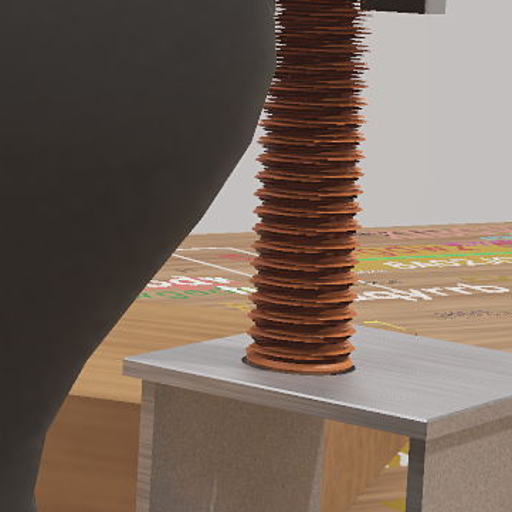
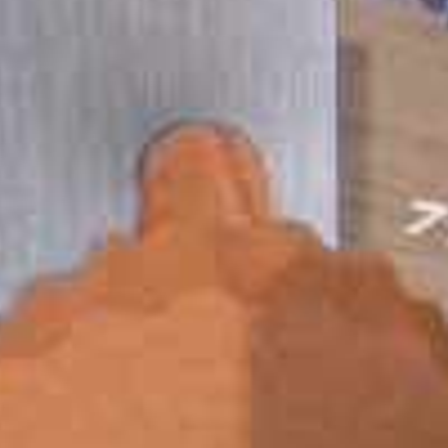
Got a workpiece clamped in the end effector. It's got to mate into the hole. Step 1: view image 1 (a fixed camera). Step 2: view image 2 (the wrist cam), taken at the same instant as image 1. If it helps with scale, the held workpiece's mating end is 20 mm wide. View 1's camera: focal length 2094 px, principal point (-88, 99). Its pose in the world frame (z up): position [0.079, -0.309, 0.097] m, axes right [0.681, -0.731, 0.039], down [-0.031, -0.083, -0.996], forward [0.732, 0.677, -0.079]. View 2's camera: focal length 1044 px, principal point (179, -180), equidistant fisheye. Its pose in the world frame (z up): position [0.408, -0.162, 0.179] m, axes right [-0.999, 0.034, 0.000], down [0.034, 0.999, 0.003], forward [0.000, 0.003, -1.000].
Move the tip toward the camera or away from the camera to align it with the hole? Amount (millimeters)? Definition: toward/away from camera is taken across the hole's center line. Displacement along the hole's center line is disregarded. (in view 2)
0.2 mm away

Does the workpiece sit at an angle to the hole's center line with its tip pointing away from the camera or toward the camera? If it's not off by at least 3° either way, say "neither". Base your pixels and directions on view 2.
neither
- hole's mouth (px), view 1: (298, 363)
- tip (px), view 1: (299, 363)
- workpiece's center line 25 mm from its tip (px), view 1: (306, 227)
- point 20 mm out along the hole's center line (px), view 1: (304, 255)
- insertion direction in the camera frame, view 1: [-0.04, 1.00, 0.08]
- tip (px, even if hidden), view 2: (200, 181)
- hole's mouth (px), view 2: (200, 181)
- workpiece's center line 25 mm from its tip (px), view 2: (204, 243)
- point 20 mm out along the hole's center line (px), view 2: (203, 229)
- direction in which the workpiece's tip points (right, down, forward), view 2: [0.00, 0.00, 1.00]
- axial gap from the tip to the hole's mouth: 0.2 mm
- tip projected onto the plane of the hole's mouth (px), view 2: (200, 180)
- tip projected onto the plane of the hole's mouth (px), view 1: (299, 363)
